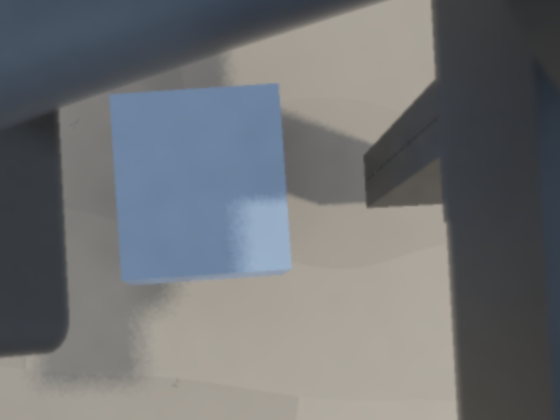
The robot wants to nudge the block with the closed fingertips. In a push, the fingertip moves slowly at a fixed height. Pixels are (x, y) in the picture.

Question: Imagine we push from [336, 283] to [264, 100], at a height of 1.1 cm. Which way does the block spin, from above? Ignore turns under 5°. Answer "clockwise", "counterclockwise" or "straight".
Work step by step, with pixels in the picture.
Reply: In the picture, it goes mostly up.
The center of mass is at [201, 190].
The push's line passes right of the center of mass.
Pushing up, right of the center of mass, turns it counterclockwise.
Answer: counterclockwise
